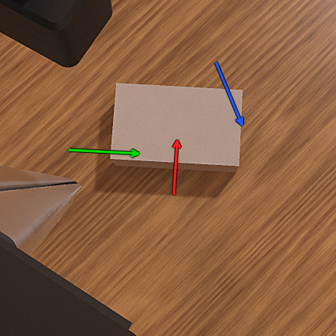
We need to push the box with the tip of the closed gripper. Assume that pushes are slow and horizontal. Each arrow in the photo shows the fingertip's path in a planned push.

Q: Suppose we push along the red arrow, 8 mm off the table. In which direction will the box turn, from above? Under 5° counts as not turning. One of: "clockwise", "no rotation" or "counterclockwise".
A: no rotation
